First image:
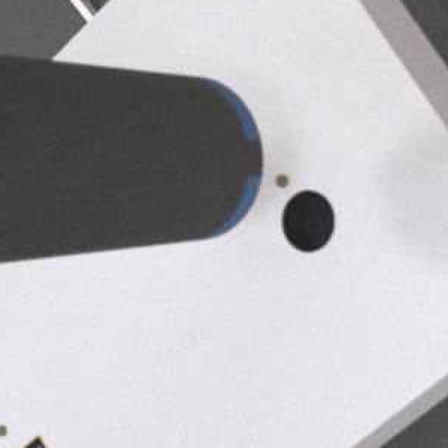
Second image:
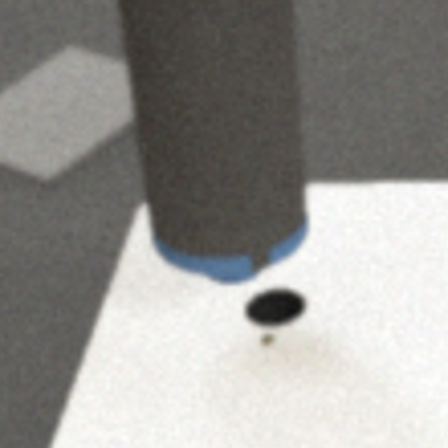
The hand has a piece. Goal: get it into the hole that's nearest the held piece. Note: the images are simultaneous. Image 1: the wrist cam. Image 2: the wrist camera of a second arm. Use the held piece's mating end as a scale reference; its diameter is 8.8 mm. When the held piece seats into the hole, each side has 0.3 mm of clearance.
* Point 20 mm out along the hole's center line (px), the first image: (217, 220)
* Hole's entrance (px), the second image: (275, 307)
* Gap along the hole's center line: 14.3 mm
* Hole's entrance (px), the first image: (308, 221)
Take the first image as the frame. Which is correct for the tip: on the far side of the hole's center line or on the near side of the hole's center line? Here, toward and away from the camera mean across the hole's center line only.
Far side
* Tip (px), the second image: (234, 267)
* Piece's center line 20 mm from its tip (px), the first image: (110, 158)
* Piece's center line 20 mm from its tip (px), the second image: (221, 141)
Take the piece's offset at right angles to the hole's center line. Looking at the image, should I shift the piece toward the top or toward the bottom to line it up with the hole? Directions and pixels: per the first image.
Shift it toward the bottom of the image.
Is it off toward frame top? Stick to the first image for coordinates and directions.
Yes
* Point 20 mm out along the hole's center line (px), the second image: (256, 196)
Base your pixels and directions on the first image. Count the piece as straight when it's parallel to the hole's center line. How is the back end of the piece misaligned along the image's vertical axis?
Tilted down
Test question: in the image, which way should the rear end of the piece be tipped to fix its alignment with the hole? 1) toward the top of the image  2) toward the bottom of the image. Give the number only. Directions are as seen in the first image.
1
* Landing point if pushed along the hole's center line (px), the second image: (249, 346)
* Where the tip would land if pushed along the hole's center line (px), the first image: (289, 164)
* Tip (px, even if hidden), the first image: (226, 158)
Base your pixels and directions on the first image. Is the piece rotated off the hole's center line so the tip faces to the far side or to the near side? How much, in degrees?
Near side, 1°
